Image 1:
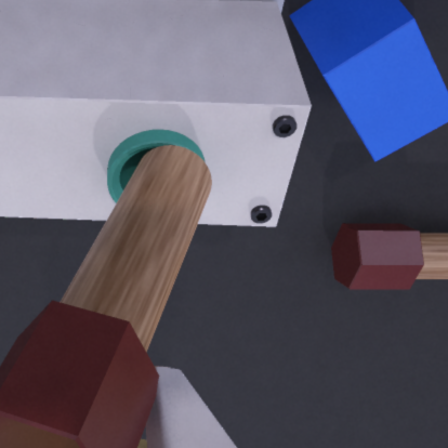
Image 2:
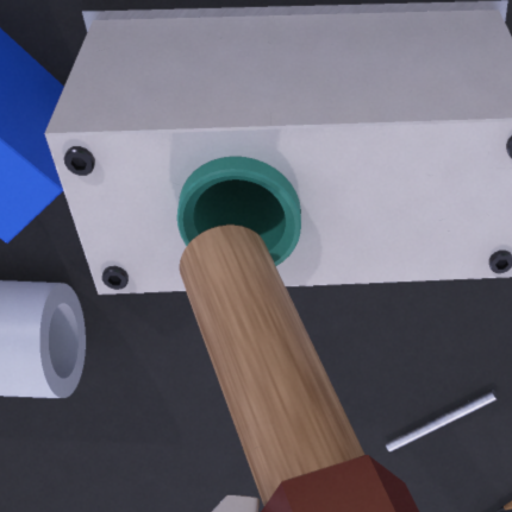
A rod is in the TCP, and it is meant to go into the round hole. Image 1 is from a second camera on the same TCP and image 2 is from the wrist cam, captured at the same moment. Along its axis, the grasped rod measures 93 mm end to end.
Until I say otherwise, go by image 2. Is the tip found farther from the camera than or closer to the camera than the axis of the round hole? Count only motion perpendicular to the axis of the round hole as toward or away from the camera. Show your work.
Image 2: tip at (221, 257), round hole at (239, 226)
Image 1: tip at (175, 175), round hole at (156, 182)
Let g be the gap along the axis, d the offset away from image 2's camera, and s the offset to the right in image 2
s ≈ -3.2 mm
In image 2 it looks 6.9 mm out along the axis: 0.56 g + 0.83 d + 0.01 s = 6.9
In image 1 it looks -1.6 mm out along the axis: 0.63 g - 0.74 d - 0.25 s = -1.6
Solving: g = 3.3 mm, d = 6.1 mm
Final answer: farther
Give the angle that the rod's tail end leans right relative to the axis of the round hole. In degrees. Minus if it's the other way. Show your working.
Tip at (221, 257)
50 mm back along its center line: (295, 432)
If it were straight, that would be at (205, 430)
The difference has a component of 89.7 px right
At about 5.73 px/mm, that's 89.7 / 5.73 = 15.7 mm
Its tail end leans asin(15.7 / 50) = 18° that way, so its tip points left
Final answer: 18
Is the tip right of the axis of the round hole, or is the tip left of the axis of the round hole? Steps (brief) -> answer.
Tip at (221, 257), round hole at (239, 226)
Gap along the axis ≈ 3.4 mm
Pushed straight in, it lands at (222, 247)
Its miss has a component of 15.0 px left
Scale that way ≈ 4.71 px/mm
Offset = 15.0 / 4.71 = 3.2 mm
Final answer: left
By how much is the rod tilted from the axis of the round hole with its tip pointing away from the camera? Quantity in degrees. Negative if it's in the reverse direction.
-2
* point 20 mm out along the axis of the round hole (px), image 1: (159, 234)
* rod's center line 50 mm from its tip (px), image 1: (115, 300)
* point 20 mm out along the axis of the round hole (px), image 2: (235, 284)
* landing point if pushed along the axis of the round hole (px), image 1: (175, 167)
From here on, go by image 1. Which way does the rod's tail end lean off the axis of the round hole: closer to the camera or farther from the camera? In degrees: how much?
closer, 8 degrees
